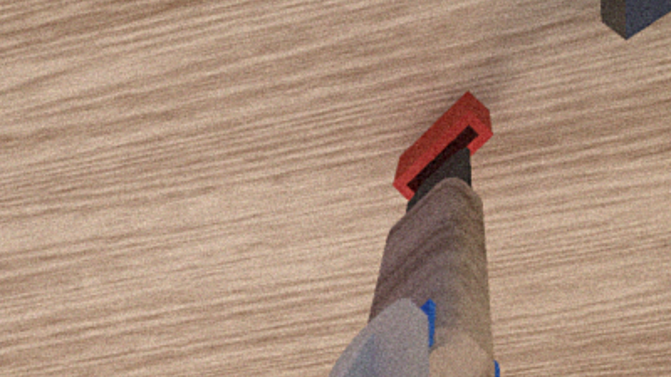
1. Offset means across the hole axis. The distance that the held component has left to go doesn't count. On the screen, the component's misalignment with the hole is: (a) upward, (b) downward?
(b) downward
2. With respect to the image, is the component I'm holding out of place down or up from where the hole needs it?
down
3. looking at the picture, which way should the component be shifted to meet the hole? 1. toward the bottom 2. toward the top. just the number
2
